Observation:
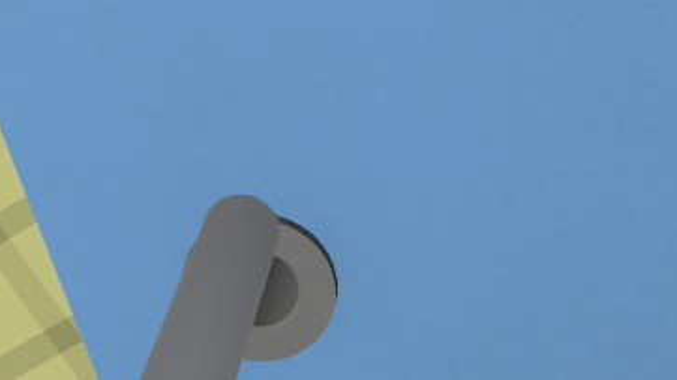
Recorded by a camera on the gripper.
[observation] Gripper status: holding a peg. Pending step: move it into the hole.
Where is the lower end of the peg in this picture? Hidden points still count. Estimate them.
(242, 227)
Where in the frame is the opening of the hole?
(258, 291)
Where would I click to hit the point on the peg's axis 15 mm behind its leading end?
(208, 325)
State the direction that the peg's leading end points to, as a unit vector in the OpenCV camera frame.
[0.06, -0.24, 0.97]
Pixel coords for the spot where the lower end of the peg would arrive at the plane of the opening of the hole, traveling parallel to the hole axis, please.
(258, 182)
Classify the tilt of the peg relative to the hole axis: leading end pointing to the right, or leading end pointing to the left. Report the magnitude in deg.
0°
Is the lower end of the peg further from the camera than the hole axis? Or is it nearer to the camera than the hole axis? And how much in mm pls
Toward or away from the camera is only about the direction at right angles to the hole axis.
9 mm nearer
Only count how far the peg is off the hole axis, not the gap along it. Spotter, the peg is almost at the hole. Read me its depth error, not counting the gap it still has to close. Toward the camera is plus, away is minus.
+9 mm
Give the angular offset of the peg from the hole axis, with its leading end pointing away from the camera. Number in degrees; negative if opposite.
0
